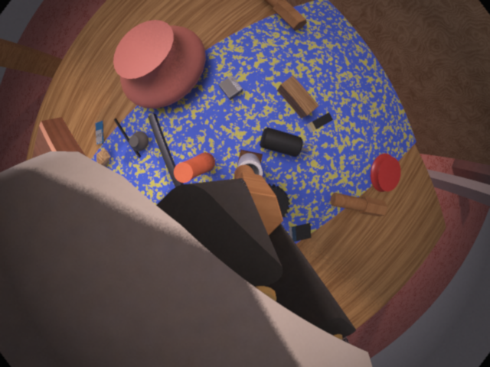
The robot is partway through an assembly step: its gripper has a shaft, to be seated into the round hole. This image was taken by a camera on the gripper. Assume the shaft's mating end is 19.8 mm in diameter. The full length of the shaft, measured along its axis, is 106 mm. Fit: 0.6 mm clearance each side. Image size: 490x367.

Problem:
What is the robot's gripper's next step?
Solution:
Tilt the shaft's rear end 4° left and 5° away from the camera, pivoting on its tip. Shift the shaft 0.0060 m right and 0.0015 m away from the camera. Then slide it straight in.
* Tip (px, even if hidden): (243, 173)
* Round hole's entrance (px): (249, 173)
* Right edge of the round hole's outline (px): (259, 173)
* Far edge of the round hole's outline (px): (249, 182)
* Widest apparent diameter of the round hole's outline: 19 px
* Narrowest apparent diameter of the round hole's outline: 19 px
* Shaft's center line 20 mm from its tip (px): (245, 178)
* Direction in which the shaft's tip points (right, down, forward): [-0.06, -0.25, 0.97]

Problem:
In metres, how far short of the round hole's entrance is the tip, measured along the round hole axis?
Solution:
Hard to tell at this size: probably 0.0000 to 0.0190 m. A closer look would help.
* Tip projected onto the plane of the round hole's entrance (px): (243, 172)
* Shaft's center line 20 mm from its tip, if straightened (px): (243, 179)
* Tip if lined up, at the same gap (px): (249, 175)
